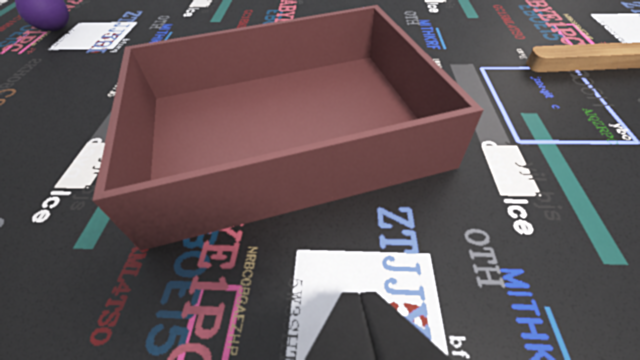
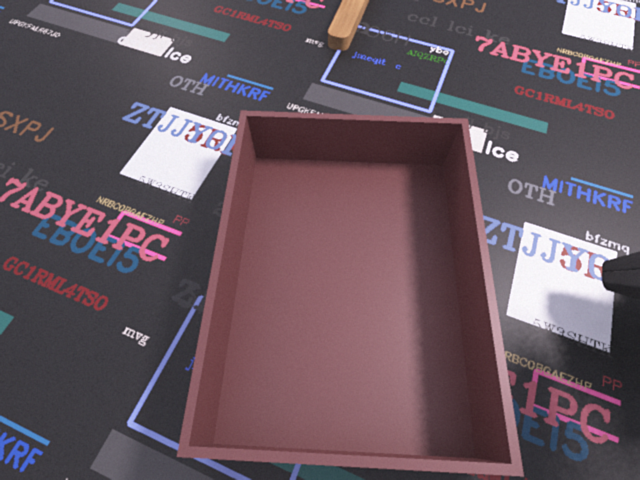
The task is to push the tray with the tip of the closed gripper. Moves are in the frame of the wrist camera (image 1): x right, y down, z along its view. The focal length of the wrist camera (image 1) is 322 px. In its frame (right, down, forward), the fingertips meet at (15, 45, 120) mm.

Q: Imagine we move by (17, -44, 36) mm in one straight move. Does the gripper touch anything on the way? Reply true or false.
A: false

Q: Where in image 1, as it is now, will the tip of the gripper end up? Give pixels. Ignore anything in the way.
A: (385, 182)
